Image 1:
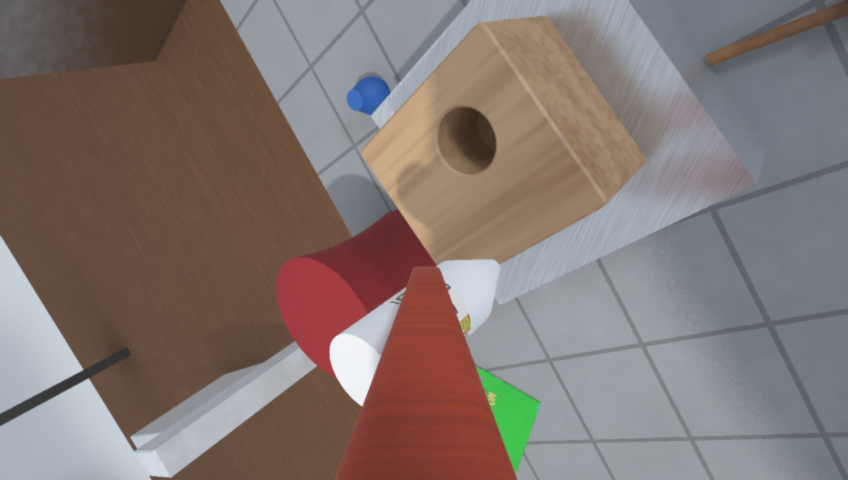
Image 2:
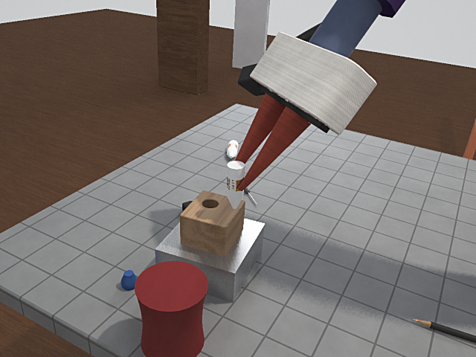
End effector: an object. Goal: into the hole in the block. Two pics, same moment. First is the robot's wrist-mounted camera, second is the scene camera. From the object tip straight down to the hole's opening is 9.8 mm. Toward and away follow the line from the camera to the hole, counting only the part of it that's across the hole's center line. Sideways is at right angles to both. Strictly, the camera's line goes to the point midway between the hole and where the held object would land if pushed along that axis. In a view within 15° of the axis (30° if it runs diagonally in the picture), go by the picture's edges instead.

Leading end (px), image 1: (492, 266)
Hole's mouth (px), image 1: (464, 142)
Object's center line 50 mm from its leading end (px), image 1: (383, 357)
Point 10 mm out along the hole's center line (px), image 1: (446, 150)
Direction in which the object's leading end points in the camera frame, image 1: [0.60, -0.37, 0.71]
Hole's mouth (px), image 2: (210, 203)
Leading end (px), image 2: (234, 207)
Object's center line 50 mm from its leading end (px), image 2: (235, 170)
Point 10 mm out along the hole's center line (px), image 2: (210, 196)
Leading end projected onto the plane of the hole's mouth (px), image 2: (234, 214)
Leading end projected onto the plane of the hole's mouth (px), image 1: (507, 253)
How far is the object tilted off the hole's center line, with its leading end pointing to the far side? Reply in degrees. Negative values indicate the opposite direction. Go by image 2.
1
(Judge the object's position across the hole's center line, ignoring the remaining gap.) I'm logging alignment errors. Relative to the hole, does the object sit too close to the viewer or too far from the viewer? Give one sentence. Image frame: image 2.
It sits too close to the viewer.
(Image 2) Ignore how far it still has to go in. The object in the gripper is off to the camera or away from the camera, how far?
To the camera, 23 mm.
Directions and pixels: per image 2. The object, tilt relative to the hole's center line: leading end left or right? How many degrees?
Right, 1 degree
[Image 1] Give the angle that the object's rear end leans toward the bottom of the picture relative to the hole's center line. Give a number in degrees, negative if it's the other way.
-1
